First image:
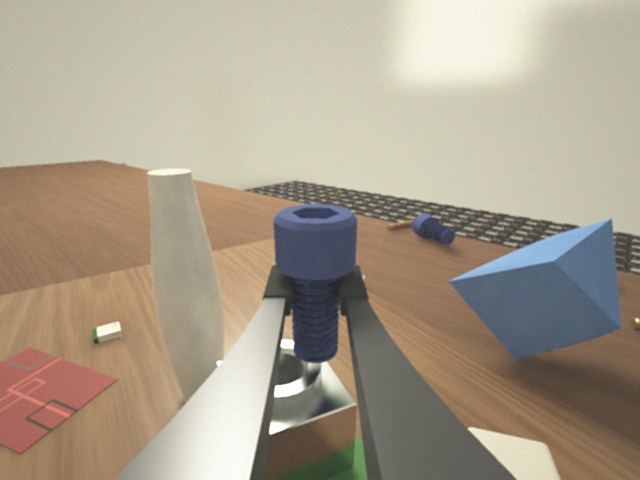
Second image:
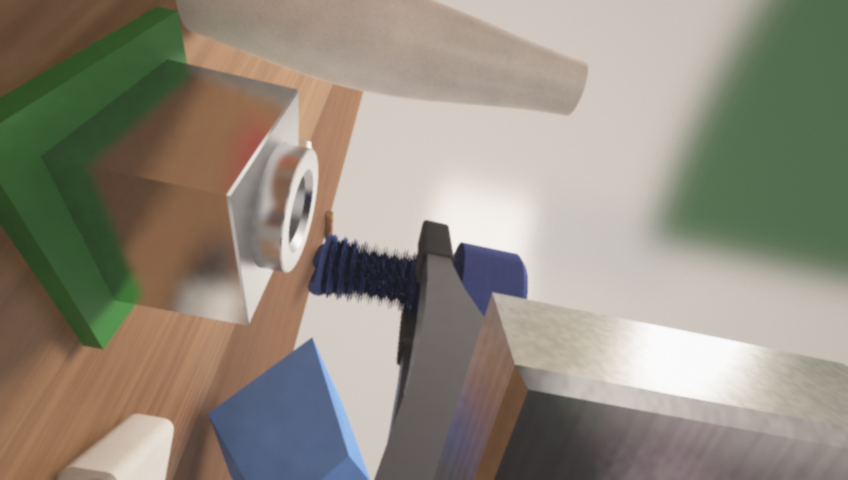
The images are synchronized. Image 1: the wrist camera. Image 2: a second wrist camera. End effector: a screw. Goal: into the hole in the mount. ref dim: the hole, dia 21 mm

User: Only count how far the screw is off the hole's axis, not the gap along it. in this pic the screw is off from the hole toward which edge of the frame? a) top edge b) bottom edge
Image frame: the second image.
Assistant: b
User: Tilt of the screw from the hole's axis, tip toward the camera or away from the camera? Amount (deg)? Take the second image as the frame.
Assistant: 0.0°
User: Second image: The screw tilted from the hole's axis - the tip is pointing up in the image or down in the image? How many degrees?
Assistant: 0.0°
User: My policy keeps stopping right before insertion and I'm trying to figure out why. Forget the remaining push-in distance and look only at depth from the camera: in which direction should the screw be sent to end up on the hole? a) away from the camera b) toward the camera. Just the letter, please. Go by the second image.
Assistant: b
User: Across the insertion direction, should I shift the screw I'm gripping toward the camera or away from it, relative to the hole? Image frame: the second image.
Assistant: I should shift it toward the camera.
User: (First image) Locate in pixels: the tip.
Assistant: (315, 349)
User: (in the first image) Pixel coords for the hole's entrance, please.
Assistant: (280, 365)
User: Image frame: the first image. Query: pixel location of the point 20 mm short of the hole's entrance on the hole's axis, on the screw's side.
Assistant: (278, 326)
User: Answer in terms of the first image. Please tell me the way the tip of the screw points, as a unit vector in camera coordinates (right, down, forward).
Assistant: [0.00, 0.93, 0.36]
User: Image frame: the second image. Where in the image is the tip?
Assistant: (322, 264)
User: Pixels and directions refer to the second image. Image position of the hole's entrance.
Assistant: (301, 211)
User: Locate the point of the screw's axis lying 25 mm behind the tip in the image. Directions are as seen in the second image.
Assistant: (402, 280)
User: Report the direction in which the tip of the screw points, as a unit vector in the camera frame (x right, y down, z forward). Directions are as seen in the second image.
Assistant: [-0.98, -0.20, -0.08]
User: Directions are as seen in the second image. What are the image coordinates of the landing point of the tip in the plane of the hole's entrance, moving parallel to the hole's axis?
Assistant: (295, 258)
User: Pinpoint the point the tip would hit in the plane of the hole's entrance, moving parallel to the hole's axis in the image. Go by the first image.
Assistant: (315, 365)
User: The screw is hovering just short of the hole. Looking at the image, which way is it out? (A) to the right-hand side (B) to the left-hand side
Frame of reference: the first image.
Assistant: A
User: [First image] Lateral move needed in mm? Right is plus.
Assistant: -15 mm
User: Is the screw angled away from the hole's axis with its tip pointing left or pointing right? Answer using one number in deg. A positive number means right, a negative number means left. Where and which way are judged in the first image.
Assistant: 0.0
